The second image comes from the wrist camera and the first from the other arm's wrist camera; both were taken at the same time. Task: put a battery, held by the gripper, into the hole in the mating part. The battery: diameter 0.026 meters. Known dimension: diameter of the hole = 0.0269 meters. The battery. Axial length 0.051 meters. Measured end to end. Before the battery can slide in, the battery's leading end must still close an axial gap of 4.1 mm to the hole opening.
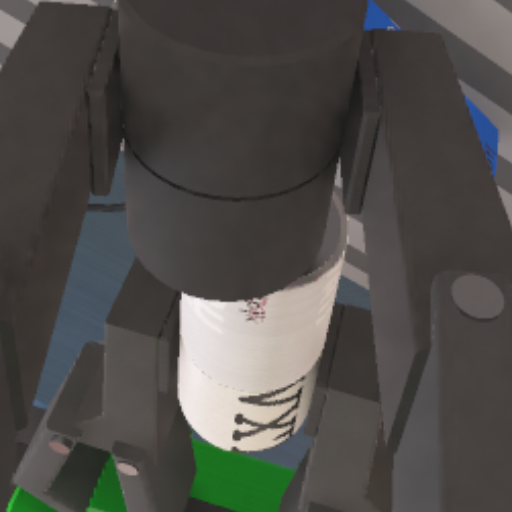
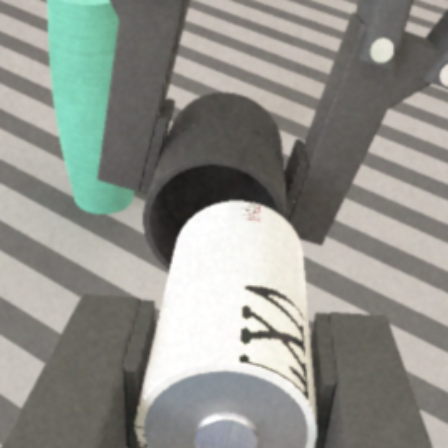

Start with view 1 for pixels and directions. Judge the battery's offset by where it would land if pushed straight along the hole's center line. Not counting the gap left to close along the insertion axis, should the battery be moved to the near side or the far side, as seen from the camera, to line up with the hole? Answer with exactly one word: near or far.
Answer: near
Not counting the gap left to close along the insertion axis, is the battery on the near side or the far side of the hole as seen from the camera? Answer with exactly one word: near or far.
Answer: far
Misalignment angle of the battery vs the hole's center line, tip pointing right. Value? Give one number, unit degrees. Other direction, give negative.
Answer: 0
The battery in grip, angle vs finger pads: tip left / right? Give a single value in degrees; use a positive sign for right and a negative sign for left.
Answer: 0
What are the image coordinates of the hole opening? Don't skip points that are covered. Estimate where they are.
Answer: (226, 217)
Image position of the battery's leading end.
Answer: (267, 218)
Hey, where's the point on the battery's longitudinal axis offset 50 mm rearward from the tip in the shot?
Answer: (245, 385)
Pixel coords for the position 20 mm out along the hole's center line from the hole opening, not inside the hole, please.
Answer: (221, 295)
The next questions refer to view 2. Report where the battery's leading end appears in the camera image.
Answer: (238, 259)
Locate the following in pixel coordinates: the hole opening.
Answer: (215, 226)
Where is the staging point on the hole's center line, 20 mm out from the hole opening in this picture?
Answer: (208, 277)
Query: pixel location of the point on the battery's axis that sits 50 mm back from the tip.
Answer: (226, 434)
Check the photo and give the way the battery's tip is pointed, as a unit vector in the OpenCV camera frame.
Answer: [0.02, -0.57, 0.82]
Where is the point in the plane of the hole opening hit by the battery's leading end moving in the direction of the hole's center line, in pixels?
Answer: (239, 249)
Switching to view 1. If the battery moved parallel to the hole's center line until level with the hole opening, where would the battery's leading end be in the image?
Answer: (269, 201)
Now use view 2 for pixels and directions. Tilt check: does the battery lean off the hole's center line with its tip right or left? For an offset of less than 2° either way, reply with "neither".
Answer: neither
